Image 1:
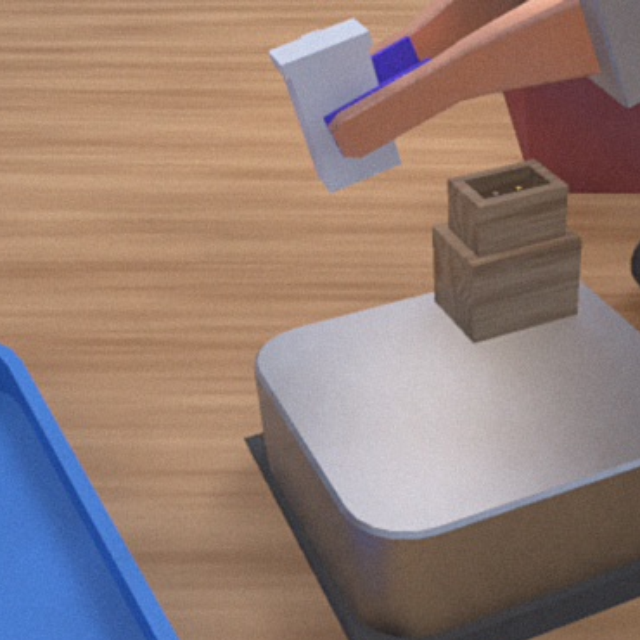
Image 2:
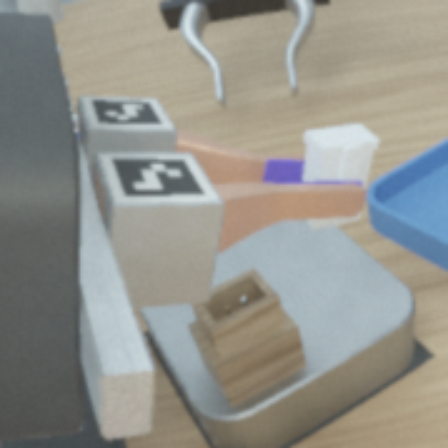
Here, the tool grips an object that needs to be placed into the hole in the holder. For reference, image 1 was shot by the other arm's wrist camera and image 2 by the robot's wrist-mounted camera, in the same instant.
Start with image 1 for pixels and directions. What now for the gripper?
Tilt the object's rear end 13° right, pivoting on its leading end. Turn it 4° counterclockwise, as seen from its rear end. Move the object 23 mm right and 12 mm to the far side. Then push it straight in.
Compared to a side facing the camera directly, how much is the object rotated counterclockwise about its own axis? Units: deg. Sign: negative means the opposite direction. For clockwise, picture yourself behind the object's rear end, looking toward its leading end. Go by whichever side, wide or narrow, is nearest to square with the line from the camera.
11
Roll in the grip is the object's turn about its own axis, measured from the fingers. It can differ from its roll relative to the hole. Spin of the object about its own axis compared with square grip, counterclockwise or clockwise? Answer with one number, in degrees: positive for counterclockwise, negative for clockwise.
2
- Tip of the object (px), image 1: (359, 171)
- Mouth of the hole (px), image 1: (507, 182)
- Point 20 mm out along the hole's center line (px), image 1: (509, 57)
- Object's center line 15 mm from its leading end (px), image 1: (328, 74)
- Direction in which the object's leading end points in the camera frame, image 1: [0.24, 0.73, 0.64]
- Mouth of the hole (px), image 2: (233, 298)
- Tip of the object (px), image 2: (329, 216)
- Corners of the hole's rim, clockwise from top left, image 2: (200, 300), (250, 275), (267, 295), (215, 322)
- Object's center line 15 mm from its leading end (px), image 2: (338, 156)
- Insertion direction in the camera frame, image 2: [0.06, 0.81, 0.58]
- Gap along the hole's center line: 8 mm
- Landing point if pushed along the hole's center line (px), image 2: (332, 244)
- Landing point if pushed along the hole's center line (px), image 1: (362, 219)
